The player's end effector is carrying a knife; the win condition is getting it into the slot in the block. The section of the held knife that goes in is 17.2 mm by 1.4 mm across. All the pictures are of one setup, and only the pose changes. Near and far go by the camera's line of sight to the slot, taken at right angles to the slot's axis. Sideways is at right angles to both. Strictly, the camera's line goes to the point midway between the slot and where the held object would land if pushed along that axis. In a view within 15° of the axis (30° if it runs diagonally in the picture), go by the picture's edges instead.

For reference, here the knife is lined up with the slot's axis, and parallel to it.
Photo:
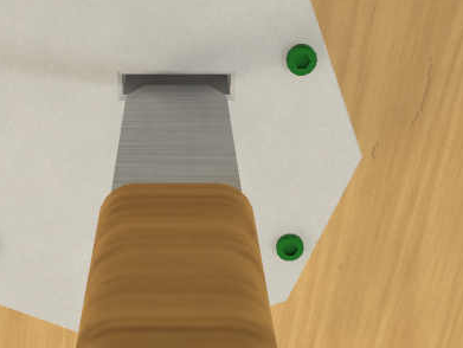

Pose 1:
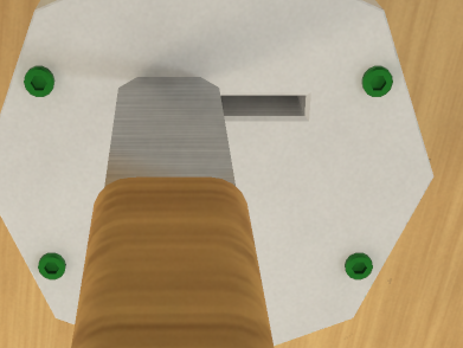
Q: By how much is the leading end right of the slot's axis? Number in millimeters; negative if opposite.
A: -14

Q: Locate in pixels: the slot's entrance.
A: [251, 106]

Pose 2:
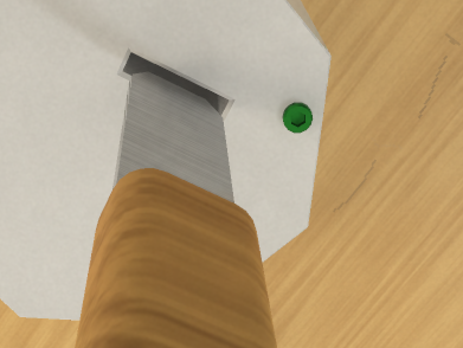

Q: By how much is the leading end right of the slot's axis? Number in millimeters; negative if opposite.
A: 0

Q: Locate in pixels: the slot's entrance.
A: [176, 86]

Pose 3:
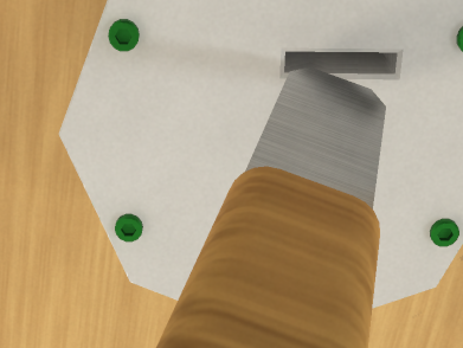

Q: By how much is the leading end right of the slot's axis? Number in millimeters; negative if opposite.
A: -1

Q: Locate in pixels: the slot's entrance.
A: [340, 63]

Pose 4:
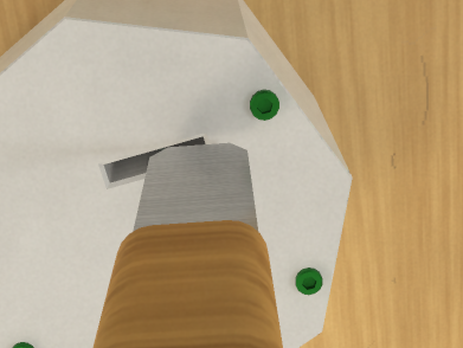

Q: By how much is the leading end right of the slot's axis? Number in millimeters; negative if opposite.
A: 8

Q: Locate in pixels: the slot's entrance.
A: [155, 161]

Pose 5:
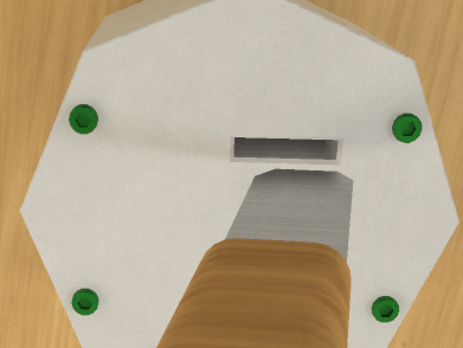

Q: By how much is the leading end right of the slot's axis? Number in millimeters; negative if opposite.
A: 3

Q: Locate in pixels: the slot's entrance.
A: [286, 149]

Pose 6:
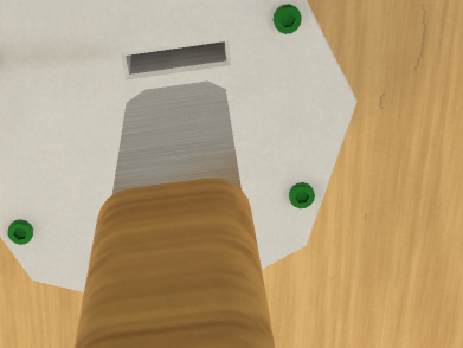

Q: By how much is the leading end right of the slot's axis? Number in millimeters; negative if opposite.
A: 0

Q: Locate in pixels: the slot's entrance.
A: [176, 59]

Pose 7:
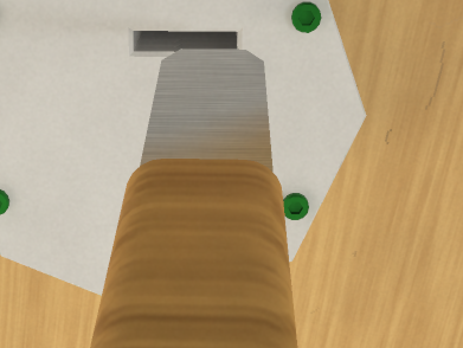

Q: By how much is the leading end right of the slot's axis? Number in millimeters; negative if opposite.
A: 5

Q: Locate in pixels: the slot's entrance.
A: [185, 42]
